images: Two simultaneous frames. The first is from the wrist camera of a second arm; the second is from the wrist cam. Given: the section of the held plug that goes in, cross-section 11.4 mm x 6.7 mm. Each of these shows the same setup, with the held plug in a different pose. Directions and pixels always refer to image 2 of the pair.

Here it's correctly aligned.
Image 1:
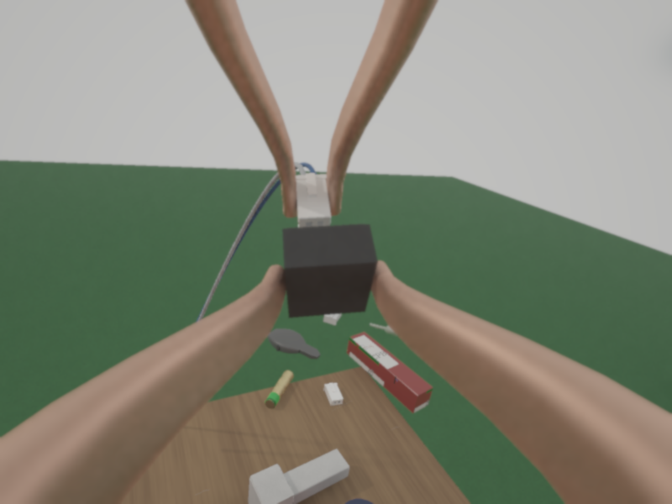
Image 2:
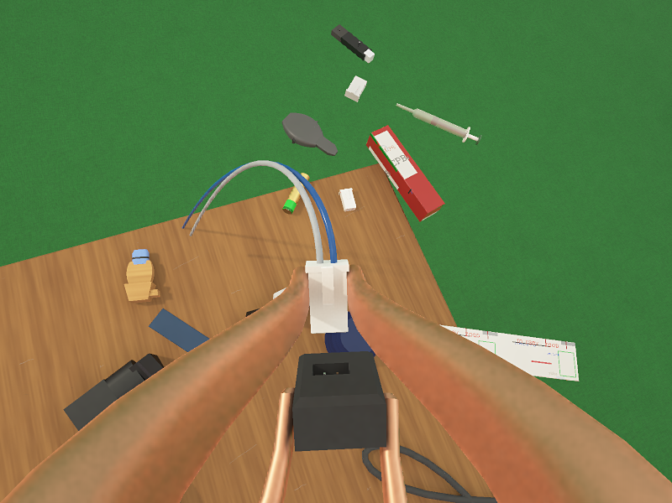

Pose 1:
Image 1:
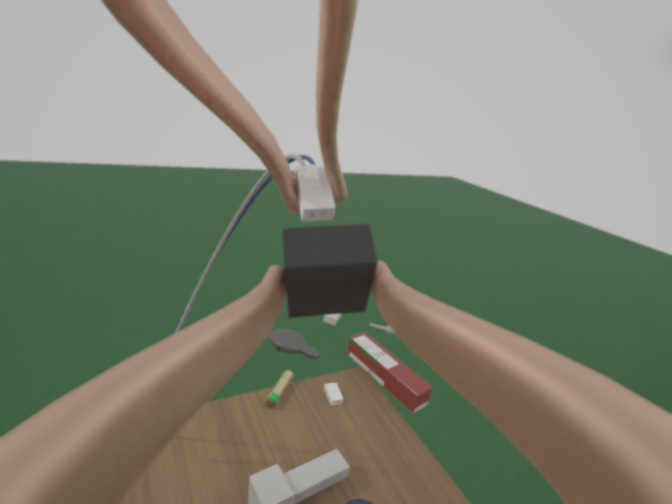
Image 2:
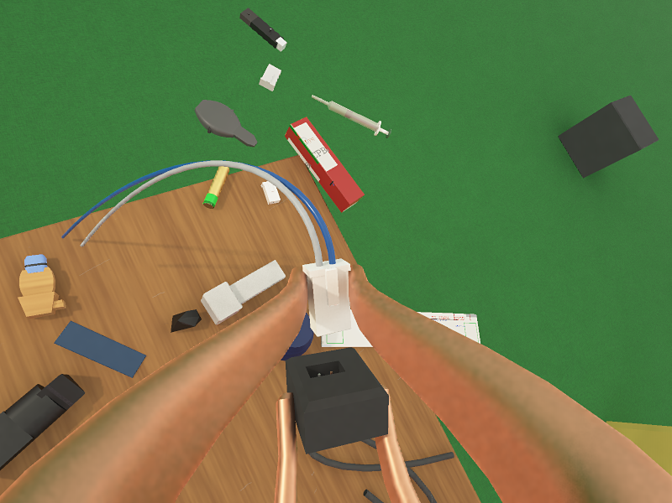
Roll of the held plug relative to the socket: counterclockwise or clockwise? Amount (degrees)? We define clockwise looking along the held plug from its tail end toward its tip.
counterclockwise, 3.7°

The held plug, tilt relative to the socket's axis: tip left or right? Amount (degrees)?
right, 2.6°

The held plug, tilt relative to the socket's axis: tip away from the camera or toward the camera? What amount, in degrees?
away, 0.9°

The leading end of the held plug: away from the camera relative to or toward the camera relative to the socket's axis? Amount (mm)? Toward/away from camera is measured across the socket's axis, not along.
toward, 2.2 mm

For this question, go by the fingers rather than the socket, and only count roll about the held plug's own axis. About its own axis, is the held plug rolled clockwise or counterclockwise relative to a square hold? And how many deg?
counterclockwise, 19.1°

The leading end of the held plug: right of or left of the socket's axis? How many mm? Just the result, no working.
right, 2.1 mm

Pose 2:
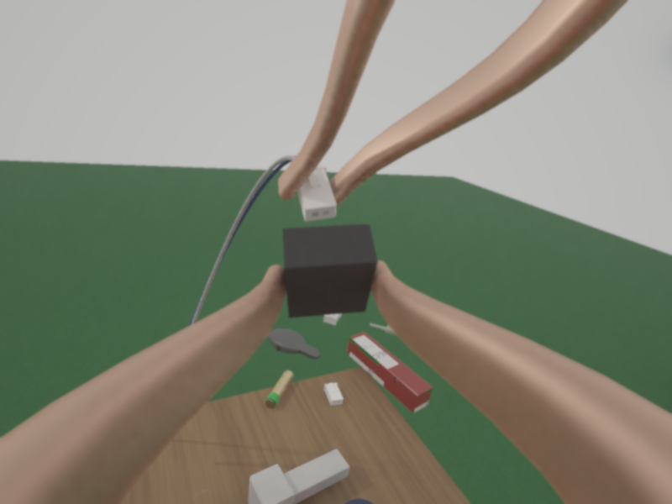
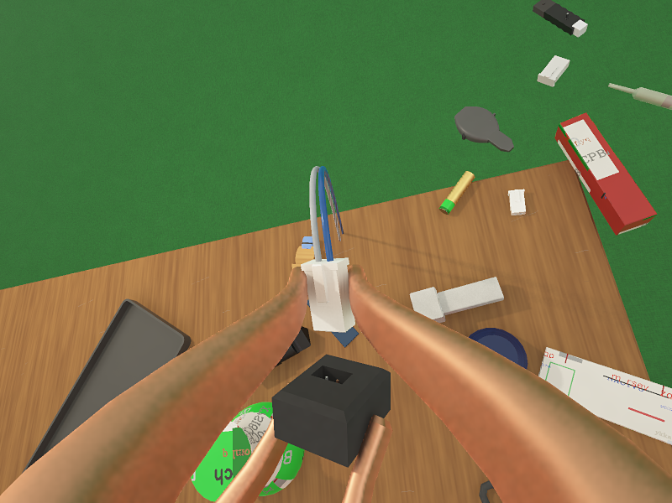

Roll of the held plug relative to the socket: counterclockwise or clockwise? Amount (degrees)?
counterclockwise, 1.2°

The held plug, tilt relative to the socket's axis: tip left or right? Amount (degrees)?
right, 6.4°

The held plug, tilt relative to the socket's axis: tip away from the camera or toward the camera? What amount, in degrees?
toward, 3.8°

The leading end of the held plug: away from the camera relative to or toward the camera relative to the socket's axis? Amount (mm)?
toward, 2.5 mm

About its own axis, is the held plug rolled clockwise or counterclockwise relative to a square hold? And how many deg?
clockwise, 31.5°

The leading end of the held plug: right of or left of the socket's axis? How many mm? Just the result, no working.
right, 1.4 mm

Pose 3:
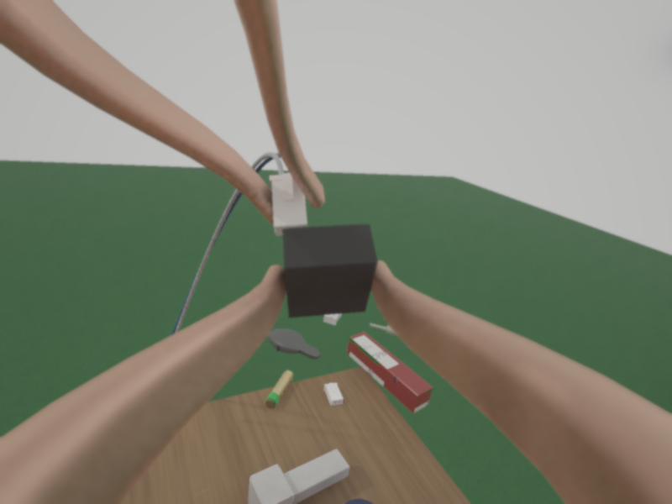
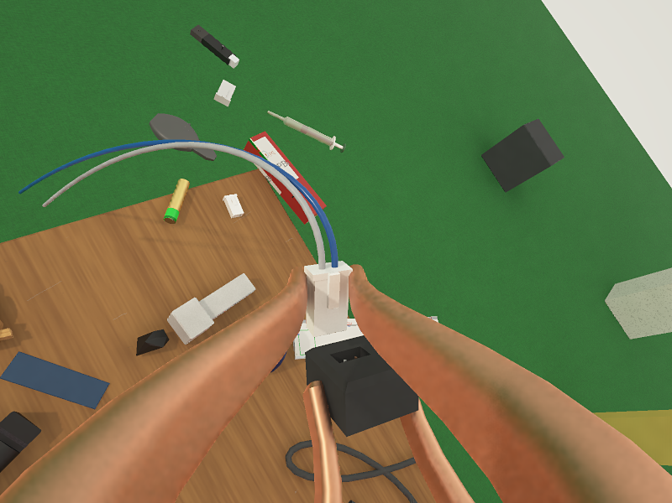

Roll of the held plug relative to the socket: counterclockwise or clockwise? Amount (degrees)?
clockwise, 1.6°

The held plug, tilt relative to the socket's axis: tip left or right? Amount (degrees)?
left, 4.2°

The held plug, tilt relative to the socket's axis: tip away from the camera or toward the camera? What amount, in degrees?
away, 9.2°

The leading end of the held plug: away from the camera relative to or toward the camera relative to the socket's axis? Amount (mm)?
toward, 4.0 mm

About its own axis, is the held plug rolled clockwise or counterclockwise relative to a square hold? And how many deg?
counterclockwise, 22.9°

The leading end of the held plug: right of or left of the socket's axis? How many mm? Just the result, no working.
left, 7.6 mm

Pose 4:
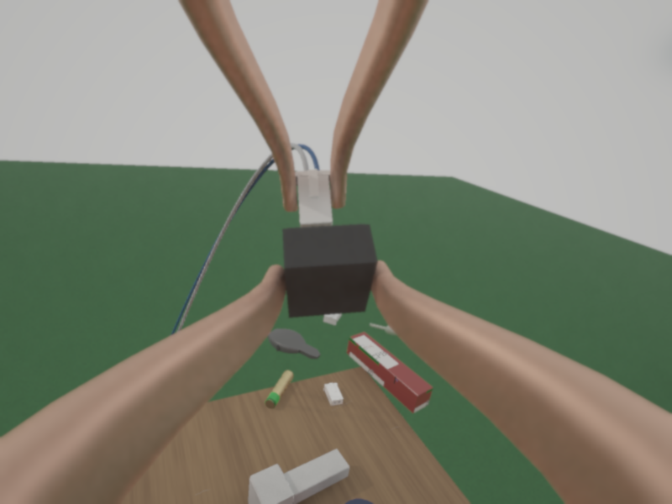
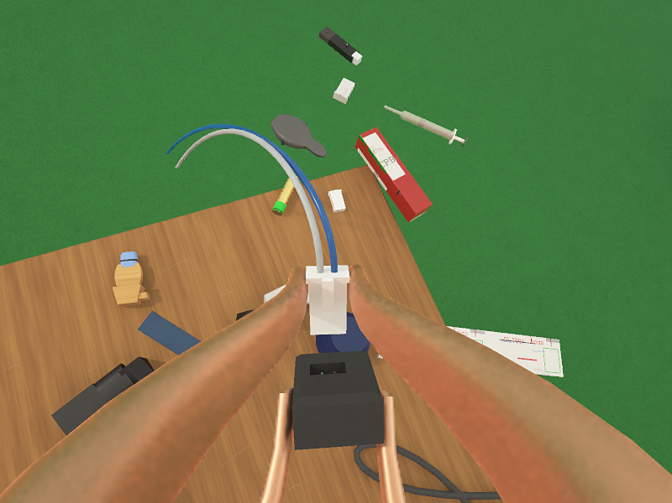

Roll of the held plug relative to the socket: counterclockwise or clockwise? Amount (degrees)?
clockwise, 1.1°

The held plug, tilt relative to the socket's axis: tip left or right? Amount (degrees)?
left, 1.2°

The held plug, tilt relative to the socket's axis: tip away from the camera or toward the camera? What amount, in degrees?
away, 15.5°

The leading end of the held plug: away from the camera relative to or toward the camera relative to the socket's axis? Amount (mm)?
away, 1.6 mm

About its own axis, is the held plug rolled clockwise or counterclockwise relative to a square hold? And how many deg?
counterclockwise, 0.8°

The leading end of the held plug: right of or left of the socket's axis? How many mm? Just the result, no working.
right, 0.5 mm

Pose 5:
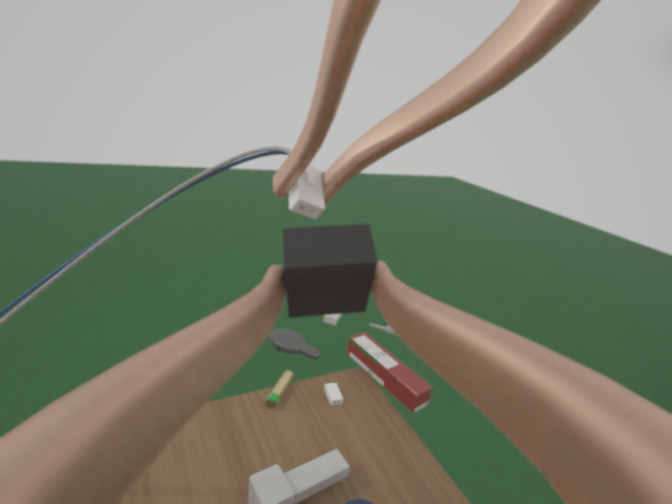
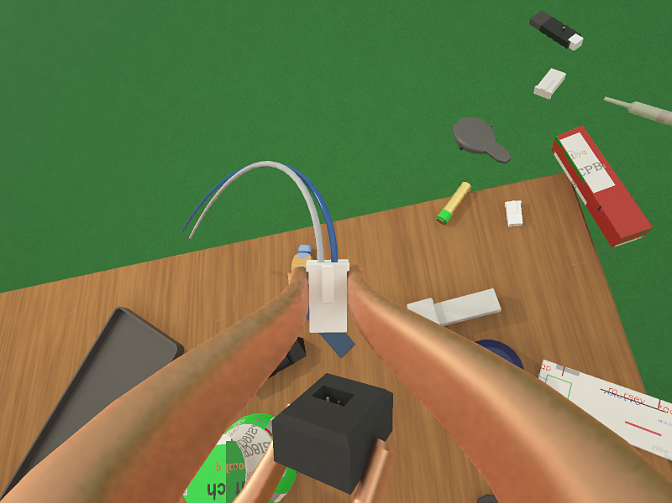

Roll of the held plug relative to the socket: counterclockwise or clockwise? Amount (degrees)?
counterclockwise, 31.6°

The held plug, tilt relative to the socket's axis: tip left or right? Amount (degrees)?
left, 0.8°

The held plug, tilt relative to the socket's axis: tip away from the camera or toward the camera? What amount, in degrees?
toward, 0.8°

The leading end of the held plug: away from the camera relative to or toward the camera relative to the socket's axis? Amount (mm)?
away, 2.1 mm

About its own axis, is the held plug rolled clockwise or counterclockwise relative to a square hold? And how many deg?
0.0°

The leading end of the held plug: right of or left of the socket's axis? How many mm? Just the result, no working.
left, 1.1 mm
